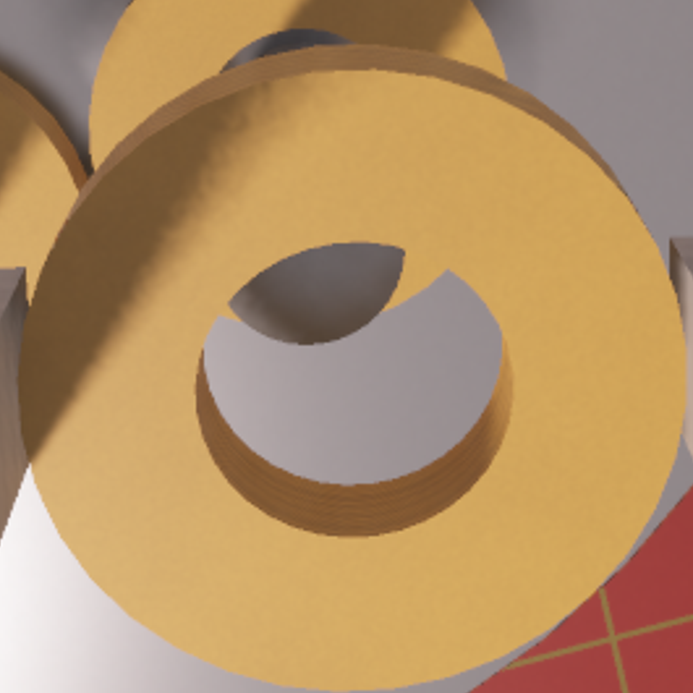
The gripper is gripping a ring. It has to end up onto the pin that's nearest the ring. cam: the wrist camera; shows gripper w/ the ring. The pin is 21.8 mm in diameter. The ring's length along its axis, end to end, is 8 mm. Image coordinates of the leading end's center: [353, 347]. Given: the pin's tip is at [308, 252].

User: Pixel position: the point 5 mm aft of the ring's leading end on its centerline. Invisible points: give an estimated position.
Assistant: [354, 373]
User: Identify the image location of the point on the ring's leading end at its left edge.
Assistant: [38, 374]
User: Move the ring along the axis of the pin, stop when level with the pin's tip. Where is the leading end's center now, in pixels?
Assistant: [344, 272]
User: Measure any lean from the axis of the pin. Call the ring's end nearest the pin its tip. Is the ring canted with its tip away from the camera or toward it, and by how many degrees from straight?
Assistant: Tip toward the camera, 3.1°
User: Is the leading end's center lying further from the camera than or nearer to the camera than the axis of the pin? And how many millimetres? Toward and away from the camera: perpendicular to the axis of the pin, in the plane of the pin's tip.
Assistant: Further, 3 mm
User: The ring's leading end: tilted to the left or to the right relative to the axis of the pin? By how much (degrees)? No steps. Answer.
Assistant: Right, 2.1 degrees
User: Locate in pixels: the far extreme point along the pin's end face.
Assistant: [316, 344]
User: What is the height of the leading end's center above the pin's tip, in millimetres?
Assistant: 19 mm
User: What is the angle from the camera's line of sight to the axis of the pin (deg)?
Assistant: 21.2 degrees
